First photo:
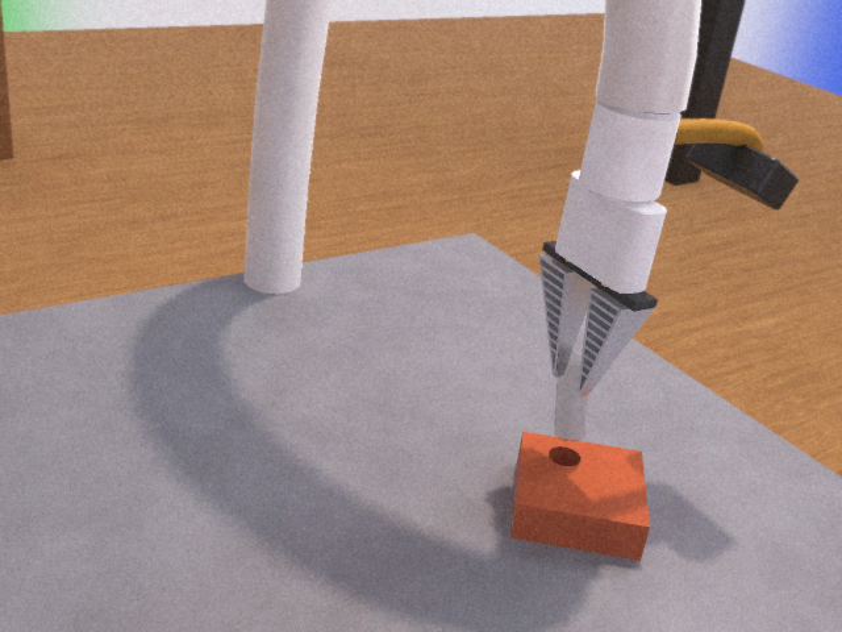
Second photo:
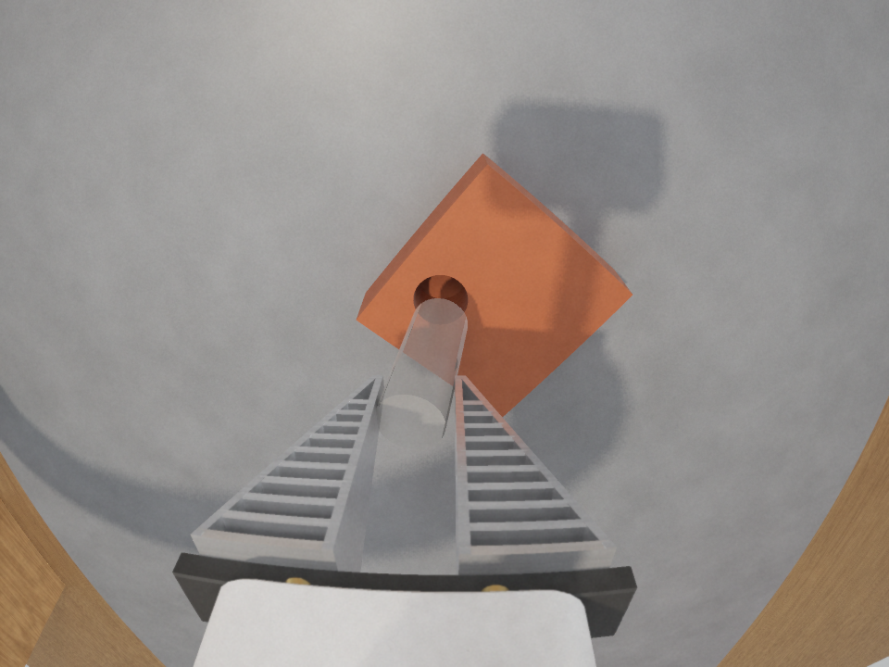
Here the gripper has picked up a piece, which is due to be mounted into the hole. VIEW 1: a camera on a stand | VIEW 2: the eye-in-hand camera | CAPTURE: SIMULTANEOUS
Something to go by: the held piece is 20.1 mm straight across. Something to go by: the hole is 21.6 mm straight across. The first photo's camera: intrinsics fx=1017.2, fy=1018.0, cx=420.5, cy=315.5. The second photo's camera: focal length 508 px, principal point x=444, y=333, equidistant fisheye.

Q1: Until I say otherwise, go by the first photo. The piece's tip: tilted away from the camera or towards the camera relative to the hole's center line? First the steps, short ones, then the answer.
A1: If it were straight, the piece would be seen about 57° from end-on
It's seen about 61° from end-on
Its rear end leans 61 - 57 = 4° away from the camera, so its tip points towards the camera
Answer: Towards
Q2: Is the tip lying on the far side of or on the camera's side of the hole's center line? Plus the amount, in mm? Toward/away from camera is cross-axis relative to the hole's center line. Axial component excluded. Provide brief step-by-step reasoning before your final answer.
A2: The first photo: tip at x=569, y=434, hole at x=564, y=456
The second photo: tip at x=440, y=321, hole at x=440, y=300
Let g be the gap along the axis, d the offset away from the first photo's camera, and s the offset to the right in the first photo
s ≈ 0.1 mm
In the first photo it looks 14.6 mm out along the axis: 0.82 g + 0.57 d = 14.6
In the second photo it looks 7.7 mm out along the axis: 0.43 g - 0.63 d - 0.65 s = 7.7
Solving: g = 17.9 mm, d = -0.1 mm
Answer: Camera's side, 0.1 mm
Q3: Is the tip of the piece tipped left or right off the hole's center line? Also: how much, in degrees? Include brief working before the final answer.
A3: Tip at x=569, y=434
50 mm back along its center line: x=573, y=365
If it were straight, that would be at x=584, y=368
The difference has a component of 11.0 px left
At about 1.61 px/mm, that's 11.0 / 1.61 = 6.8 mm
Its rear end leans asin(6.8 / 50) = 8° that way, so its tip points right
Answer: Right, 8°
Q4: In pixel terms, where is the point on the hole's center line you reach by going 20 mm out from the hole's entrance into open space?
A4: x=570, y=431
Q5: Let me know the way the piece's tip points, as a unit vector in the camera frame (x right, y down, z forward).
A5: [0.00, 0.92, 0.39]
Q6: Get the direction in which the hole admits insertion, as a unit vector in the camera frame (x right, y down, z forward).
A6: [-0.11, 0.87, 0.47]
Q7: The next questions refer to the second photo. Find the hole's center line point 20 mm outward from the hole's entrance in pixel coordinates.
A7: x=439, y=324
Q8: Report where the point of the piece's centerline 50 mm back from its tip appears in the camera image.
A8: x=413, y=411
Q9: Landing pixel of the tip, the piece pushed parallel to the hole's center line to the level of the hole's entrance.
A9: x=441, y=300
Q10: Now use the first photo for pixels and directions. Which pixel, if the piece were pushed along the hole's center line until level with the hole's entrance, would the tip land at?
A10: x=564, y=456
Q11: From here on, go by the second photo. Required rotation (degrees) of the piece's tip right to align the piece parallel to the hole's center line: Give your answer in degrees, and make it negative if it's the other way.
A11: -8
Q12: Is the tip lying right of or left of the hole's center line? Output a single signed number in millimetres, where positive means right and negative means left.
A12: 0.2
